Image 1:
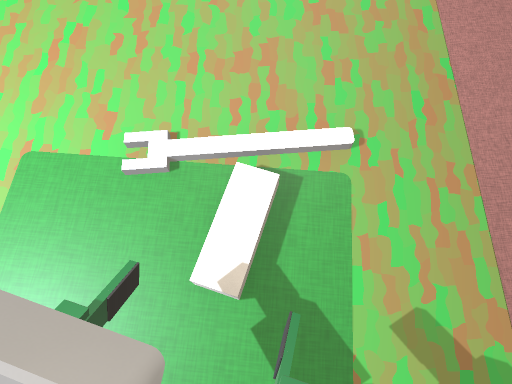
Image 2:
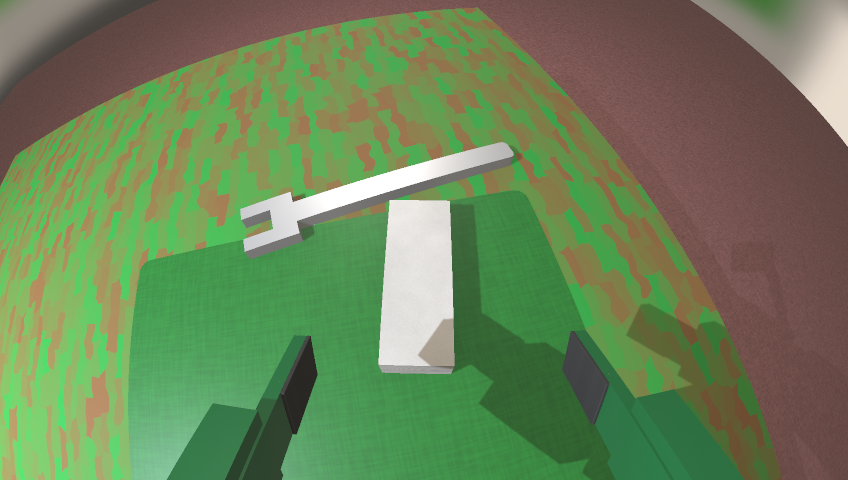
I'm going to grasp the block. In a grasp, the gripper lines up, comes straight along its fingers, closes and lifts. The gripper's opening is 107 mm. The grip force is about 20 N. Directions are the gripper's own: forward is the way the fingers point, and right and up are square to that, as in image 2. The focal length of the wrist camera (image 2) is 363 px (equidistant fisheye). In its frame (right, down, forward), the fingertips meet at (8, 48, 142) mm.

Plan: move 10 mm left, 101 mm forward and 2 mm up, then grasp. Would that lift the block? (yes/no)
yes

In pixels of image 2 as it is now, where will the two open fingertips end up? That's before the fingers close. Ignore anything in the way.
(338, 262) and (498, 261)

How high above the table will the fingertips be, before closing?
25 mm
